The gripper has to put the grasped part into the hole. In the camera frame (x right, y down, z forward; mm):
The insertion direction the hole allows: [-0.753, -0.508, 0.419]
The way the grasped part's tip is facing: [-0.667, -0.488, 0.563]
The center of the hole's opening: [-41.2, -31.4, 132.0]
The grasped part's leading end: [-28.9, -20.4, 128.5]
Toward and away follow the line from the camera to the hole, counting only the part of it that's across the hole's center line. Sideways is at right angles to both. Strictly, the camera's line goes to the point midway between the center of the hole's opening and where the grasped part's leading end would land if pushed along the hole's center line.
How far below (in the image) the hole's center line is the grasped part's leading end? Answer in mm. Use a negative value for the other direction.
2.3

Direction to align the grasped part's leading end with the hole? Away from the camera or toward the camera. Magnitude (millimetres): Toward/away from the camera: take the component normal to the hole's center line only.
3.7 mm toward

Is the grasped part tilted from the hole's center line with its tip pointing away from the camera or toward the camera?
Away
